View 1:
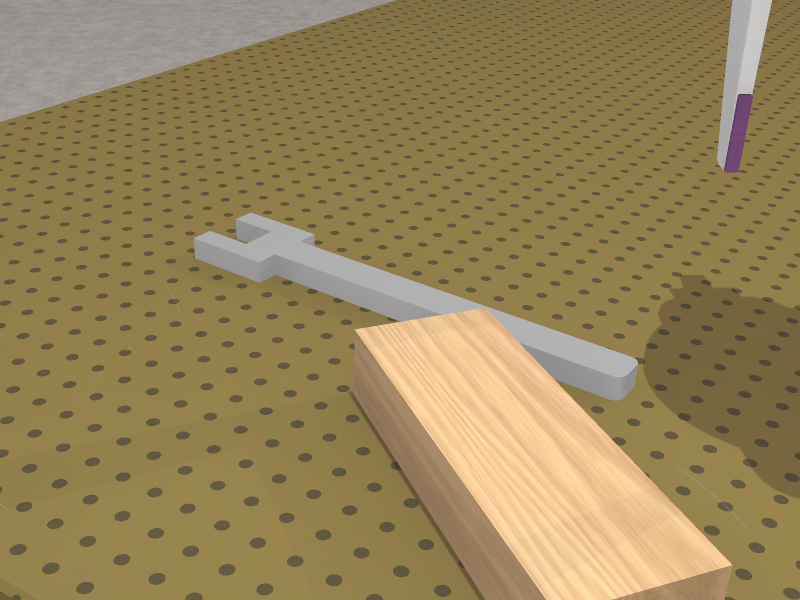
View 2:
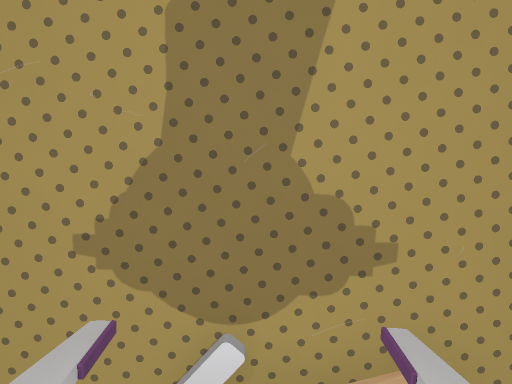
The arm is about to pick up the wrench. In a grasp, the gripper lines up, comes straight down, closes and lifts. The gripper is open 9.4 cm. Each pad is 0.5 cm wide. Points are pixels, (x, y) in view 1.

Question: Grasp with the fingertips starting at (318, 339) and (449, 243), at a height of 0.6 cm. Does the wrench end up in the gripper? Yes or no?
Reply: Yes
